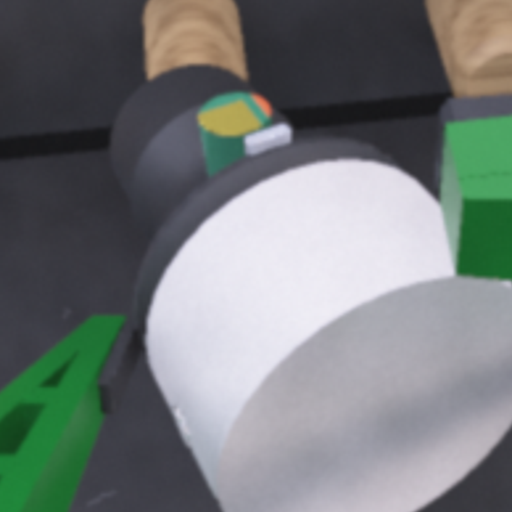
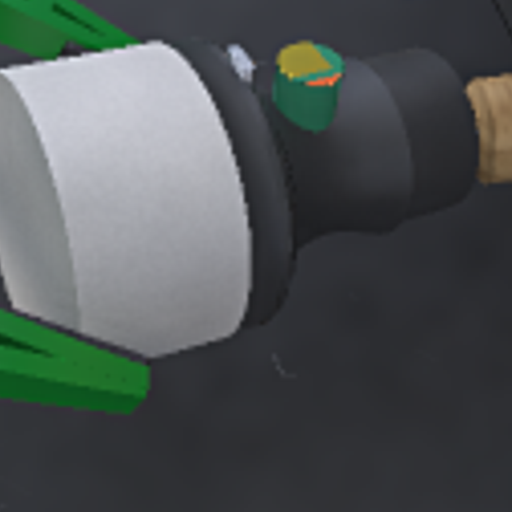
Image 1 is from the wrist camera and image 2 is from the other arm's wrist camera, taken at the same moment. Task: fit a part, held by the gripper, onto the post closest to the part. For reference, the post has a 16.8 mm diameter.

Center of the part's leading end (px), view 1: x=188, y=138
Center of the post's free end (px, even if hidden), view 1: x=200, y=114
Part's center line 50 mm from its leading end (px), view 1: x=324, y=333
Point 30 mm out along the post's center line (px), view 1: x=214, y=252
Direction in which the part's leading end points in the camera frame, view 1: [-0.45, -0.65, 0.61]
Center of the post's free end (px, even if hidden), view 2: x=468, y=133
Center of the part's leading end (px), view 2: x=431, y=127
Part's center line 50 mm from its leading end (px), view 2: x=139, y=201
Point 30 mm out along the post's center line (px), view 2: x=281, y=157
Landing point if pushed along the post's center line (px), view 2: x=464, y=123
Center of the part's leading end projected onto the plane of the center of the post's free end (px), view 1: x=186, y=115

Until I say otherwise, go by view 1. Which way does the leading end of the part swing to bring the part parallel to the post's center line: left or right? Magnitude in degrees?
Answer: Right, 18°

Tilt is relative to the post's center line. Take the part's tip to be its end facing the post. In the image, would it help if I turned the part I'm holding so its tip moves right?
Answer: Yes

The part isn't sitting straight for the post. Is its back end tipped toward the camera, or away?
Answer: Toward

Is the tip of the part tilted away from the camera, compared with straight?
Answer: Yes

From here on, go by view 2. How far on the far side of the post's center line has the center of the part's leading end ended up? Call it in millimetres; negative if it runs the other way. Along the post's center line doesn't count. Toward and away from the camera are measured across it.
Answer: 2
